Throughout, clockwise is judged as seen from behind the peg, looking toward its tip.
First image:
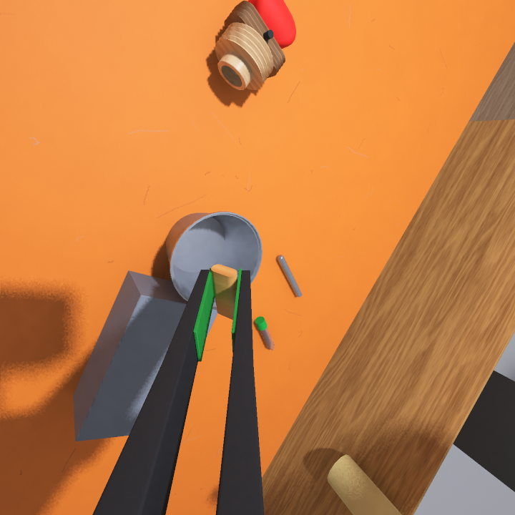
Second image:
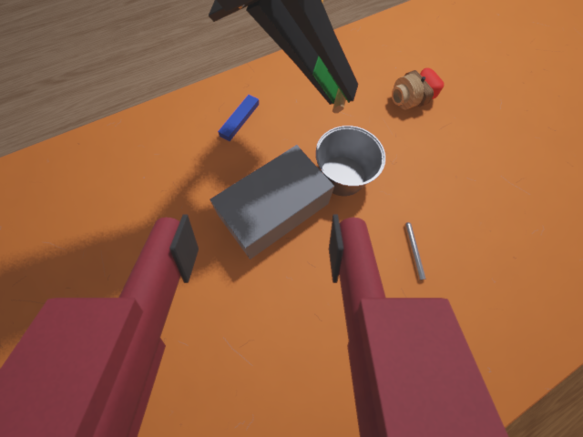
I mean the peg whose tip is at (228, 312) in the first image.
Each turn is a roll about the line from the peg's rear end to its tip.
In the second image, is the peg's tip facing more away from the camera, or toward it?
Toward

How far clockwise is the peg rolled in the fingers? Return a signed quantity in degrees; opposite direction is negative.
29
